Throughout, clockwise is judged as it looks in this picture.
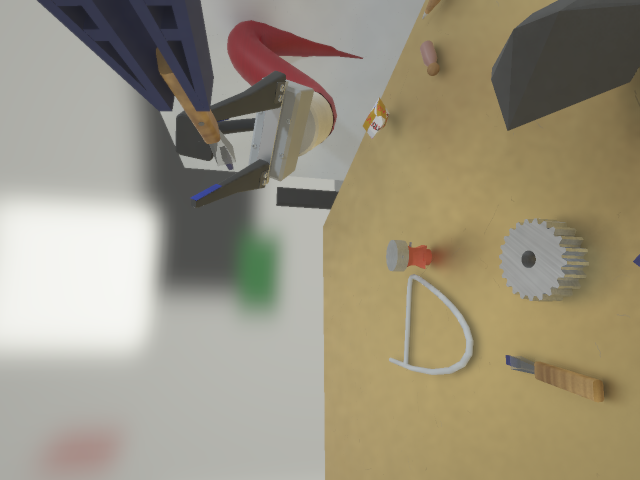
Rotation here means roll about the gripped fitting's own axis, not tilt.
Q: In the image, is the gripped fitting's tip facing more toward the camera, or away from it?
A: away
